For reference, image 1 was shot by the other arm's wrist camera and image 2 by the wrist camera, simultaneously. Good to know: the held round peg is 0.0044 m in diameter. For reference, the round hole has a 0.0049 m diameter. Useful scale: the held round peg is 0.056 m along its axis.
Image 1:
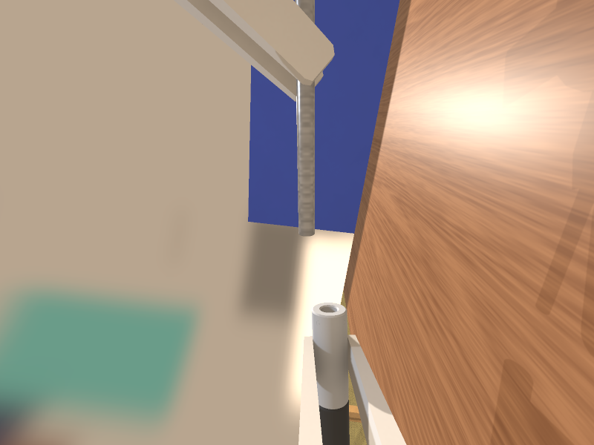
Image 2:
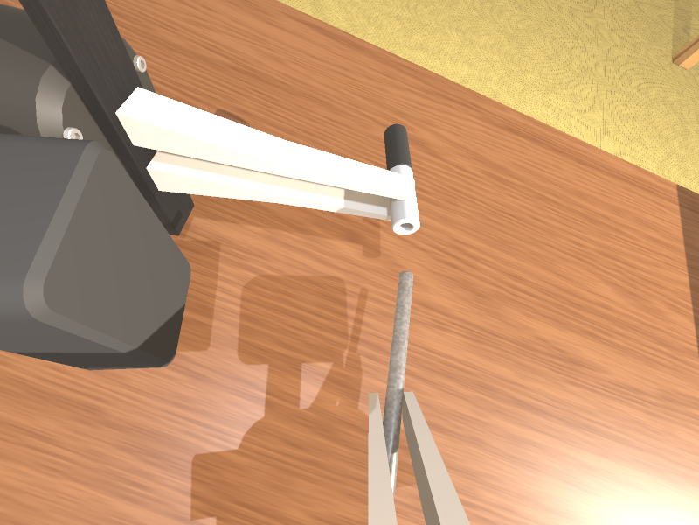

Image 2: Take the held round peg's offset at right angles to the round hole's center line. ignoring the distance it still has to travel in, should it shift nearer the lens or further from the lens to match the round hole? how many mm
further from the lens, 7 mm

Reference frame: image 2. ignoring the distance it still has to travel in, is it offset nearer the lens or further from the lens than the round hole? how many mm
nearer the lens, 7 mm

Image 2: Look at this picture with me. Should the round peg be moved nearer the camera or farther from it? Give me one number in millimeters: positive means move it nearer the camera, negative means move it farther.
-7 mm

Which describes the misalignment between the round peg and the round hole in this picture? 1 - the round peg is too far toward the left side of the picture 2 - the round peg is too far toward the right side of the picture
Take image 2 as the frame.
1

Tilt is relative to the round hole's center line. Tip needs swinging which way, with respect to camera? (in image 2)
Toward the camera.

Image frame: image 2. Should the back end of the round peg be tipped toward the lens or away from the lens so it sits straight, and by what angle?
Away from the lens, 3°

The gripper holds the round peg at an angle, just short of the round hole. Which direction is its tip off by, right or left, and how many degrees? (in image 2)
Right, 10 degrees

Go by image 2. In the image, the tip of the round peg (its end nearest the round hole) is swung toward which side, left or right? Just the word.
right
